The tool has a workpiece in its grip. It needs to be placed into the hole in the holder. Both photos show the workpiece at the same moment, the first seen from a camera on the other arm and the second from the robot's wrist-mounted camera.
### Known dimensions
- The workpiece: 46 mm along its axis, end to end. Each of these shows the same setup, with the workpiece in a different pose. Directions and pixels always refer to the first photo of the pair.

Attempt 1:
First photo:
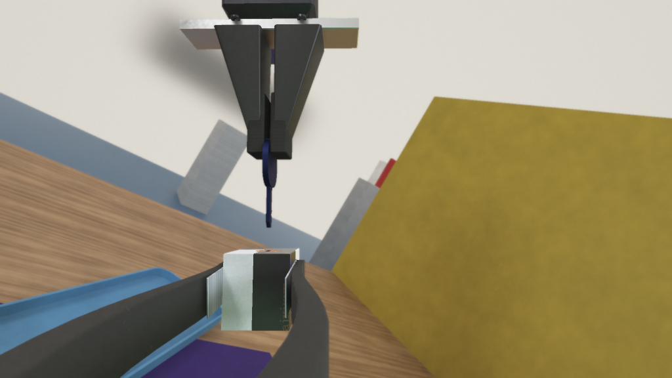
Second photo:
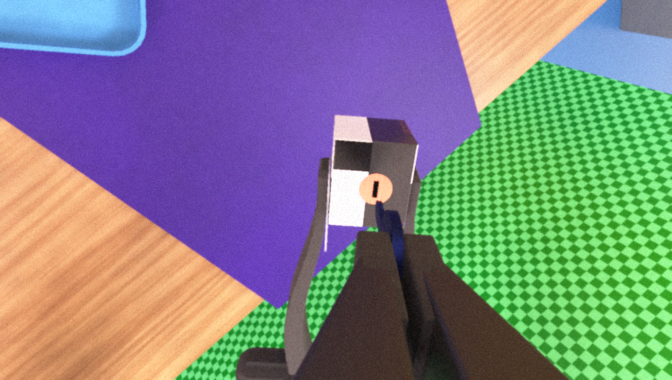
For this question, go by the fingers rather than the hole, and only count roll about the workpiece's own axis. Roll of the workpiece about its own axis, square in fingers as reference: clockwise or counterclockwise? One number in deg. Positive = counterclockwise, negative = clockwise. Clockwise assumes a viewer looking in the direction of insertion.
0

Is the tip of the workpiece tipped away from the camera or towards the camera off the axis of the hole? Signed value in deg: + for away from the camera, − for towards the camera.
0

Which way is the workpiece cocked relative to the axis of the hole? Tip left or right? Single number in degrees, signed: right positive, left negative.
0

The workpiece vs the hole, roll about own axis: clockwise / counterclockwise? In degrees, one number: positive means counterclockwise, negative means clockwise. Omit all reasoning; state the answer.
0

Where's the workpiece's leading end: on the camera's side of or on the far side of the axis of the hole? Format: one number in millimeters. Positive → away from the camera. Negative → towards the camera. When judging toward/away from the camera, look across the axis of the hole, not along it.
0

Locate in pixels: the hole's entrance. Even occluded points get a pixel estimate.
(268, 250)

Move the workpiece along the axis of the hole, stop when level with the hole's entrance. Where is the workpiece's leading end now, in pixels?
(268, 250)

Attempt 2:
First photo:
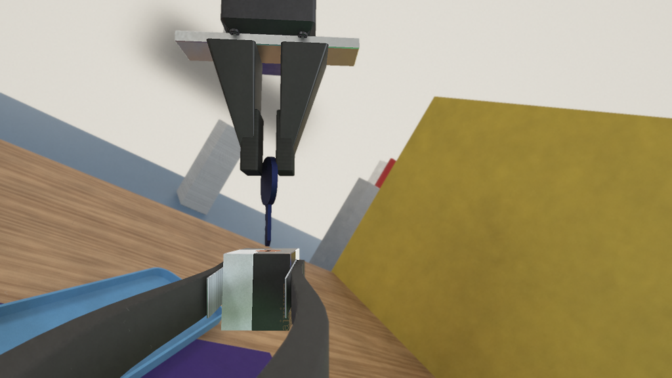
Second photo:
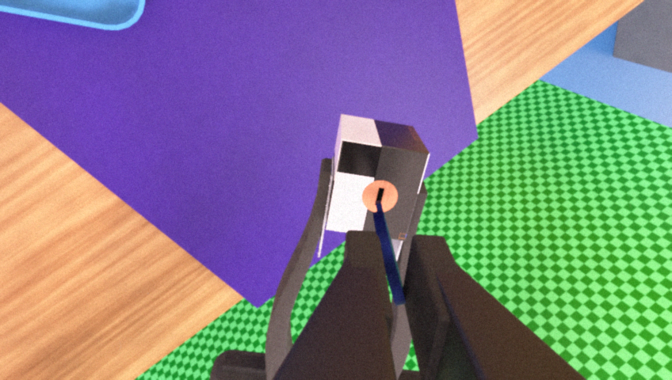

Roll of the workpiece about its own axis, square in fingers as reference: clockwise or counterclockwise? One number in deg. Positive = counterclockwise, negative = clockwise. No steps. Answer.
20

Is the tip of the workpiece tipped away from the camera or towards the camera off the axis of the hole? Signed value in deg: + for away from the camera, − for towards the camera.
0

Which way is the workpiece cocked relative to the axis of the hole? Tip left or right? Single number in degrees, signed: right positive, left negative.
0

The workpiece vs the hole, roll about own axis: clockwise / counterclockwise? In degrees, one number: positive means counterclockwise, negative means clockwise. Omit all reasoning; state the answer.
26

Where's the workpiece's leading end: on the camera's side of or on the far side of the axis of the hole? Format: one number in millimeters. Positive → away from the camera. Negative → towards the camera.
-1

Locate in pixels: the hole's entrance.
(268, 250)

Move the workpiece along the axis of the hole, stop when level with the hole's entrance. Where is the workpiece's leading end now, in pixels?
(267, 251)
